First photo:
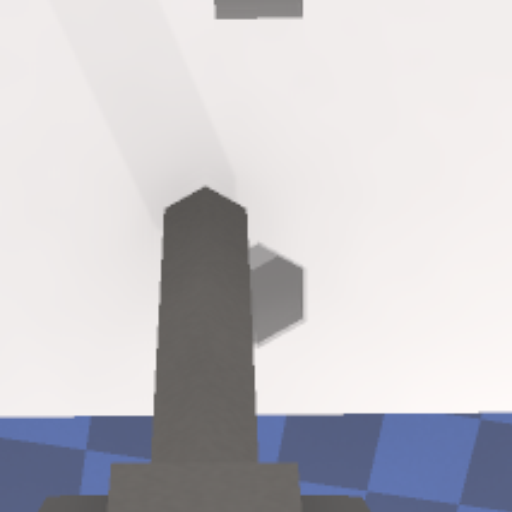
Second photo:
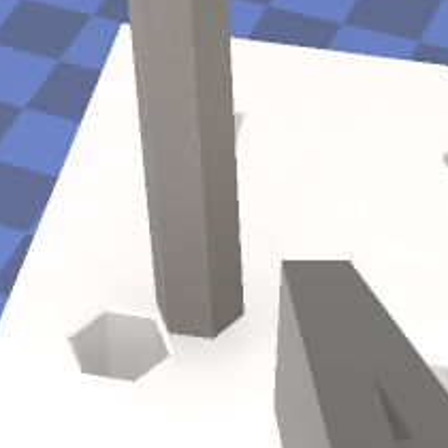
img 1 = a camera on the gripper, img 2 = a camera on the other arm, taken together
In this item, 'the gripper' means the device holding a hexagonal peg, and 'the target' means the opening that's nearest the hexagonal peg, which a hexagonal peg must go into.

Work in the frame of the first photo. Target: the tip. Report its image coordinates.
(205, 231)
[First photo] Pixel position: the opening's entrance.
(257, 295)
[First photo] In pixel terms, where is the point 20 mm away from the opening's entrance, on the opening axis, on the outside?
(263, 375)
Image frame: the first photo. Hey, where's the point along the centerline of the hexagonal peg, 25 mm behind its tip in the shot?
(205, 344)
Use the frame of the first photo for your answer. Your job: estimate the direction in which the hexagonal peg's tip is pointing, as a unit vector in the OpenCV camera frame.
[0.00, -0.55, 0.84]
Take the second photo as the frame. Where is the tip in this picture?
(200, 309)
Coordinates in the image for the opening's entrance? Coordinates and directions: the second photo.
(119, 343)
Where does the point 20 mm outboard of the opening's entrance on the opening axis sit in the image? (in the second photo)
(114, 190)
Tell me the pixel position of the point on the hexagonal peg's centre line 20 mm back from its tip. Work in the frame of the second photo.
(188, 151)
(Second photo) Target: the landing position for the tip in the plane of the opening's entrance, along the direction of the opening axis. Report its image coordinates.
(200, 319)
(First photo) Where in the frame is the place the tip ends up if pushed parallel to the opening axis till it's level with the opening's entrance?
(205, 226)
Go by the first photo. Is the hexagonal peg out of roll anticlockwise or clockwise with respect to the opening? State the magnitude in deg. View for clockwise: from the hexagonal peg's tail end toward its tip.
1° clockwise
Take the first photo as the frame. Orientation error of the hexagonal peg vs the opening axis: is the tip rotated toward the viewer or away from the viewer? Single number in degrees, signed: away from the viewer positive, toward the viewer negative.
-3
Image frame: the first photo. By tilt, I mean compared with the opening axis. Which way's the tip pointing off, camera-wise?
Toward the camera.
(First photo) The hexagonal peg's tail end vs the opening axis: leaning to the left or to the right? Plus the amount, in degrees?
0°
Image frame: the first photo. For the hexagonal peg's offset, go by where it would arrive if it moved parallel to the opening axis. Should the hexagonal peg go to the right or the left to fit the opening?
It should go to the right.
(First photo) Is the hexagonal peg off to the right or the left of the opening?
It's off to the left.
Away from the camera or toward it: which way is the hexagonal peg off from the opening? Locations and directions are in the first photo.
toward
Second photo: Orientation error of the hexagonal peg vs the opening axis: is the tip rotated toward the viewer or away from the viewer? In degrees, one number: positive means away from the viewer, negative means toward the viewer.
-1
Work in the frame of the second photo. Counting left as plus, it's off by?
-8 mm
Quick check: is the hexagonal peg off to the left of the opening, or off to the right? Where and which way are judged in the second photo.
It's off to the right.
